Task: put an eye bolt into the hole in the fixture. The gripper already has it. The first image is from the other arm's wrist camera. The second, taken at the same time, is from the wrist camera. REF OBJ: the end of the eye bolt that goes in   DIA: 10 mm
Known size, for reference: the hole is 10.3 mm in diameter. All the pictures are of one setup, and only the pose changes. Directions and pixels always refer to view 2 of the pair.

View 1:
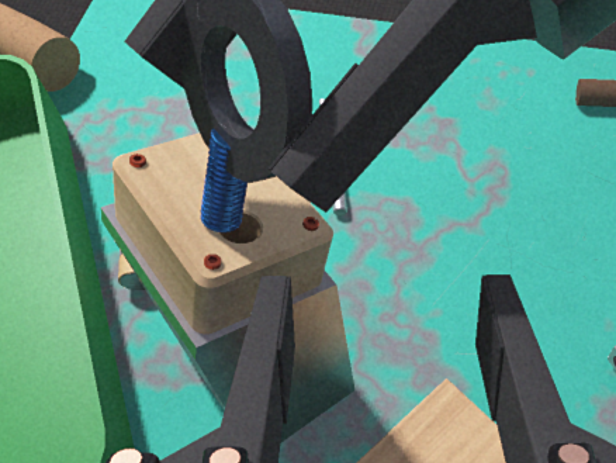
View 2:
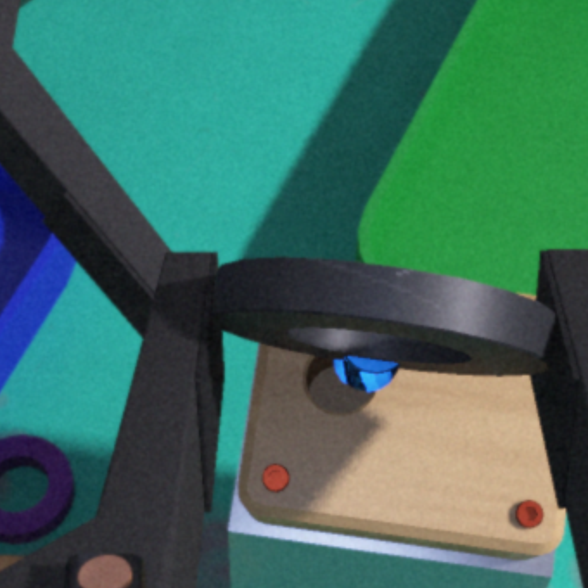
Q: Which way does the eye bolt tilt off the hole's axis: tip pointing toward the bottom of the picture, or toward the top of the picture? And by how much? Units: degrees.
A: Up, 4.3°
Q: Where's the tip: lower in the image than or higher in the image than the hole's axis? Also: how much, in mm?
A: Higher, 2.8 mm
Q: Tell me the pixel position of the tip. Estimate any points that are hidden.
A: (366, 359)

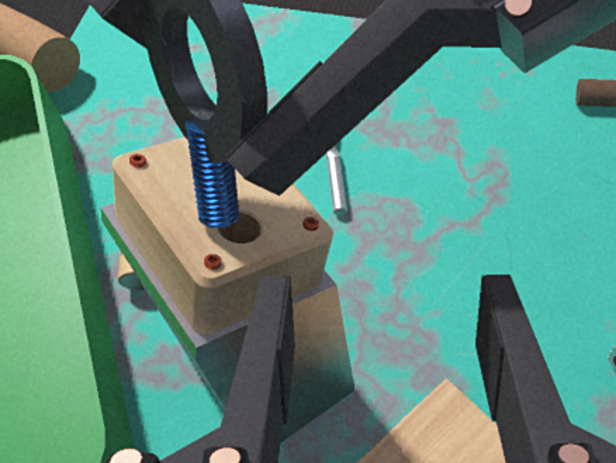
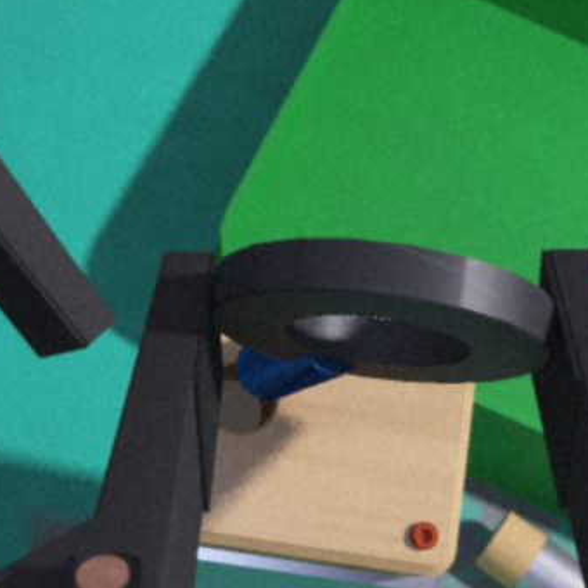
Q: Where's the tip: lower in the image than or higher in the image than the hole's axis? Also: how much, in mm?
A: Higher, 3.9 mm
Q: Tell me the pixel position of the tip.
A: (266, 367)
